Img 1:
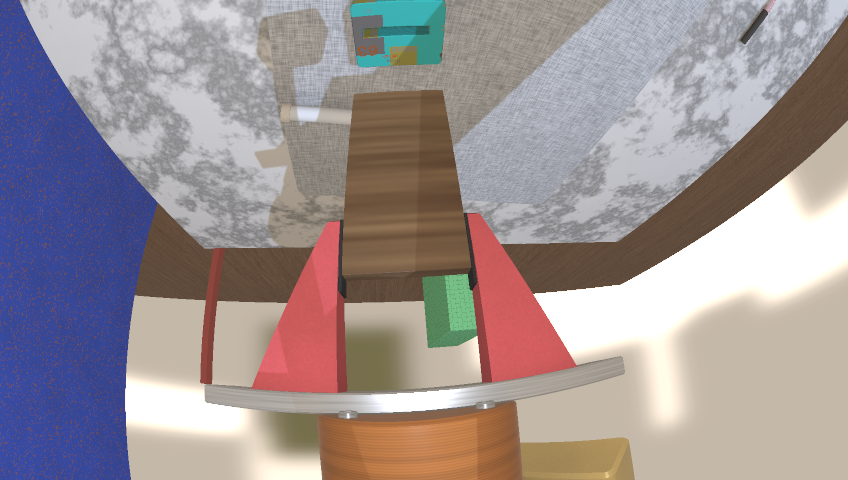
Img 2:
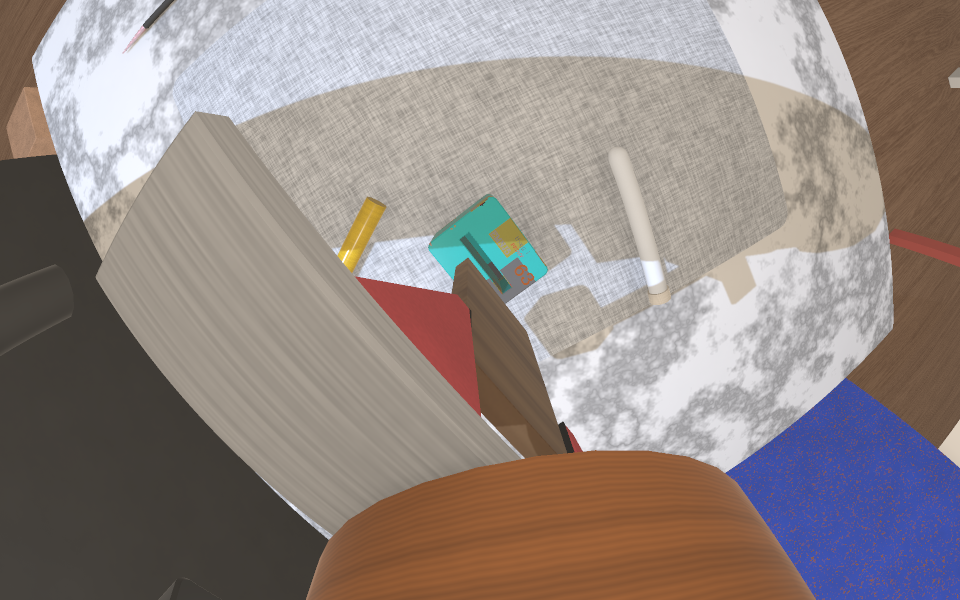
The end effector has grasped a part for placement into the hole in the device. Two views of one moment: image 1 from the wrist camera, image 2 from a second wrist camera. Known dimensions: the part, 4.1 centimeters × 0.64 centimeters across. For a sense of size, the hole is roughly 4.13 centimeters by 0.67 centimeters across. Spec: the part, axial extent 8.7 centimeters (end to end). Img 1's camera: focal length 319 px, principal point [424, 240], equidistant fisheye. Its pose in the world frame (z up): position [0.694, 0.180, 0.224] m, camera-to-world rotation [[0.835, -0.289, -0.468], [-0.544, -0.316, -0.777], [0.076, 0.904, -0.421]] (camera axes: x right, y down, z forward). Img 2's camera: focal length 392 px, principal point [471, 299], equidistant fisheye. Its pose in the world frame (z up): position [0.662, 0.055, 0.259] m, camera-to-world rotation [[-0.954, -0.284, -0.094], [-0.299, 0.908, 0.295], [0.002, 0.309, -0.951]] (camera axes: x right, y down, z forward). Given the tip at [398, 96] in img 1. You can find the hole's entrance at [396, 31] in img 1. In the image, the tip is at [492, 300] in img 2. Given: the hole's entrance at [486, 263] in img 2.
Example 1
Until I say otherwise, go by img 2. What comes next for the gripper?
It's lined up and straight, so push it straight in.
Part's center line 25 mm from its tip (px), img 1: [399, 133]
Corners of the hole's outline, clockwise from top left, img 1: [362, 28], [430, 26], [429, 35], [363, 37]
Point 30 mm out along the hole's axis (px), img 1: [397, 55]
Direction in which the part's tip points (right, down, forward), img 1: [-0.07, -0.90, 0.42]
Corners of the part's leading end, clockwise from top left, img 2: [455, 266], [468, 257], [526, 331], [514, 339]
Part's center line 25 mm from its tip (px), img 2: [496, 322]
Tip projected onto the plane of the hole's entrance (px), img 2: [486, 263]
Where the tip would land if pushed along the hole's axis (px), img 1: [396, 31]
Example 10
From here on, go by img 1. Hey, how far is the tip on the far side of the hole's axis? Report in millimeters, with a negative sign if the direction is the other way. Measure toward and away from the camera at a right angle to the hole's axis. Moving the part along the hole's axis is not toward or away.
0.0
